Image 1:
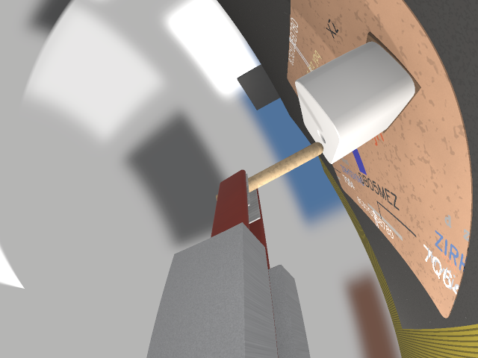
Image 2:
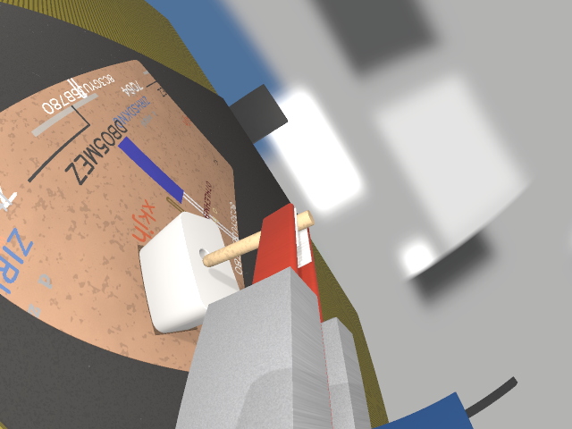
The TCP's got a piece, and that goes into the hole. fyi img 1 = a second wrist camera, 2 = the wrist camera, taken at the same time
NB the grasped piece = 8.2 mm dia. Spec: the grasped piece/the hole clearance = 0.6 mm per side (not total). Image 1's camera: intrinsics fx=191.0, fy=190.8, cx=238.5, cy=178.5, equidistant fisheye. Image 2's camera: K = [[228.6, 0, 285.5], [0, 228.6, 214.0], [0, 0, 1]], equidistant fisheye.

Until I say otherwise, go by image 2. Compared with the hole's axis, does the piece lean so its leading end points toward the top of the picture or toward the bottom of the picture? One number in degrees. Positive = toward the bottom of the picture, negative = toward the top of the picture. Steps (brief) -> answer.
Leading end at (204, 262)
50 mm back along its center line: (269, 235)
If it were straight, that would be at (265, 224)
The difference has a component of 11.6 px toward the bottom of the picture
At about 1.83 px/mm, that's 11.6 / 1.83 = 6.3 mm
Its back end leans asin(6.3 / 50) = 7° that way, so its leading end points toward the top of the picture
Answer: -7
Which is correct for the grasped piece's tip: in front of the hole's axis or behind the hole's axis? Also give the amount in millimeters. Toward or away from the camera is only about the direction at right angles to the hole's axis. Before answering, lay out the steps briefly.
Image 2: leading end at (204, 262), hole at (205, 255)
Image 1: leading end at (322, 145), hole at (321, 136)
Let g be the gap along the axis, d the offset away from image 2's camera, and s the offset downward in image 2
s ≈ 4.1 mm
In image 2 it looks -3.0 mm out along the axis: 0.79 g + 0.61 d - 0.01 s = -3.0
In image 1 it looks 5.1 mm across the axis (down is positive): -0.74 d - 0.67 s = 5.1
Solving: g = 4.4 mm, d = -10.6 mm
Answer: In front, 10.6 mm
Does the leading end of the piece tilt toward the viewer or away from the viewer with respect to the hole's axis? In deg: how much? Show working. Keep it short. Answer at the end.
If it were straight, the piece would be seen about 51° from end-on
It's seen about 49° from end-on
Its back end leans 51 - 49 = 2° toward the viewer, so its leading end points away from the viewer
Answer: Away, 2 degrees
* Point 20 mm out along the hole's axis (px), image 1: (297, 151)
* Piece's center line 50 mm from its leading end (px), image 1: (253, 183)
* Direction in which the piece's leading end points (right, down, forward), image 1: [0.87, -0.47, -0.16]
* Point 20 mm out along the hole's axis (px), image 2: (225, 241)
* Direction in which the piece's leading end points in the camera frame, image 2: [-0.87, 0.39, 0.30]
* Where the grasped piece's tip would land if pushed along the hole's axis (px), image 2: (200, 265)
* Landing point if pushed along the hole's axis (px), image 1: (328, 142)
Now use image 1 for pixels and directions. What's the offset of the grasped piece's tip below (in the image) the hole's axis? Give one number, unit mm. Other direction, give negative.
+5.3
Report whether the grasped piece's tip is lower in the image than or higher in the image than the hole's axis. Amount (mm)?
Lower, 5.3 mm
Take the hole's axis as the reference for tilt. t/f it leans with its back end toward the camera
true
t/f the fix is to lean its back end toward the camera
false
